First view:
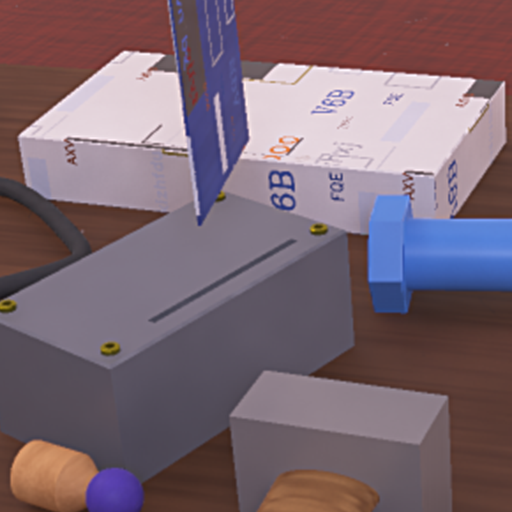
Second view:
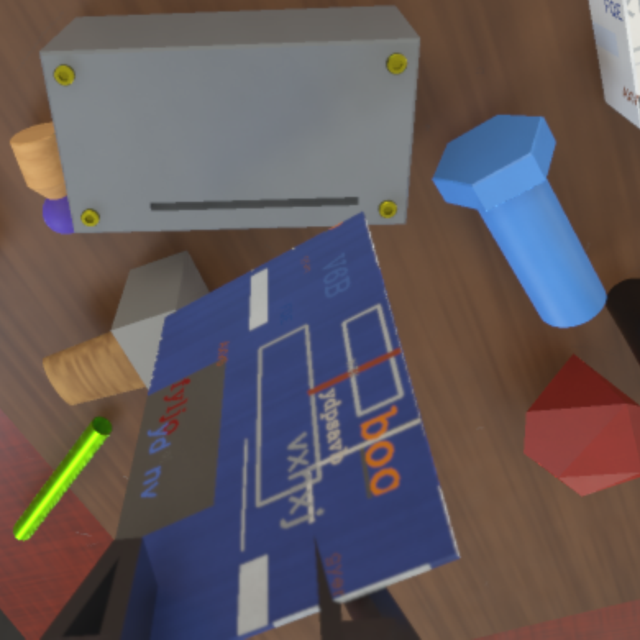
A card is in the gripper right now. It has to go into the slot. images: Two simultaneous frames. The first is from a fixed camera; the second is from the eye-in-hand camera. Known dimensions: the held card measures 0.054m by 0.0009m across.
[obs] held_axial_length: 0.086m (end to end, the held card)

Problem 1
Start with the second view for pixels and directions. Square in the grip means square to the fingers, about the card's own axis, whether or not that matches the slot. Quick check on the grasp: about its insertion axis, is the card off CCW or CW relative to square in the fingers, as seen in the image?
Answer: CCW
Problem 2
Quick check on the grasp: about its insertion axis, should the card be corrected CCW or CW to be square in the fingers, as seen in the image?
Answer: CW
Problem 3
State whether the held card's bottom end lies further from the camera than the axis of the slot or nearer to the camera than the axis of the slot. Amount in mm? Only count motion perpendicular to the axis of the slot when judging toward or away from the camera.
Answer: 1.7 mm further
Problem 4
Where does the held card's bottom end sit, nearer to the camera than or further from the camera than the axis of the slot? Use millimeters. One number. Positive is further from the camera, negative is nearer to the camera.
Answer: +1.7
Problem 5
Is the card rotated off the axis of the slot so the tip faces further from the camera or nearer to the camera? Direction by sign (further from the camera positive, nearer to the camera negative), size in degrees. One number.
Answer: +2
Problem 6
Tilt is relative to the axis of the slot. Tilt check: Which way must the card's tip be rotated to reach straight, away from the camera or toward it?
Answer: The tip must be rotated 2° toward the camera.
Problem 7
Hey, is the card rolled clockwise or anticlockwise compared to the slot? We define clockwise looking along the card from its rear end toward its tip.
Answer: anticlockwise
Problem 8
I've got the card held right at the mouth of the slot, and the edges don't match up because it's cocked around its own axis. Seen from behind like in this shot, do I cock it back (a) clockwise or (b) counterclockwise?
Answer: a
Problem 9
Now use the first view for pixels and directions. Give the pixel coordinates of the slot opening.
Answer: (225, 279)
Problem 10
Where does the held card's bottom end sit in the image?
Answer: (225, 181)
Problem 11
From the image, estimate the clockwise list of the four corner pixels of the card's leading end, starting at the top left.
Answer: (245, 142), (248, 142), (202, 223), (199, 223)
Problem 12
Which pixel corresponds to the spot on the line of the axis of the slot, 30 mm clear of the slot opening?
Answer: (214, 176)
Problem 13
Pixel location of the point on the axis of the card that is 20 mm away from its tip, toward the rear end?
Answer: (216, 108)
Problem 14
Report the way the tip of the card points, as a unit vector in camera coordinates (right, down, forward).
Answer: [0.08, 0.86, 0.50]
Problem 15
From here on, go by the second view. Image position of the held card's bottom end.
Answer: (260, 267)
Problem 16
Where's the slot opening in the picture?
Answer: (254, 204)
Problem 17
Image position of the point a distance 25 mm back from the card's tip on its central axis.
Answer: (259, 331)
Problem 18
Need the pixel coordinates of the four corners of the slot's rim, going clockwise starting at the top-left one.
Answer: (149, 203), (358, 196), (358, 205), (150, 211)
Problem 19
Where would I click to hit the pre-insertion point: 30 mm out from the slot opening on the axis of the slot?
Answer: (251, 264)
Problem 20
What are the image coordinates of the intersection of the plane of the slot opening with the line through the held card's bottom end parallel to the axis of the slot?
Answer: (261, 209)
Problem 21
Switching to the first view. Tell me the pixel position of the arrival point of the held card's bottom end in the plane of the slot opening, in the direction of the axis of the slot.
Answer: (235, 278)
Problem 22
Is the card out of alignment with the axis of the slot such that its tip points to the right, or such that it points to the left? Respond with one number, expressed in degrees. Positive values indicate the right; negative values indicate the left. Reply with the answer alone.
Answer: +1
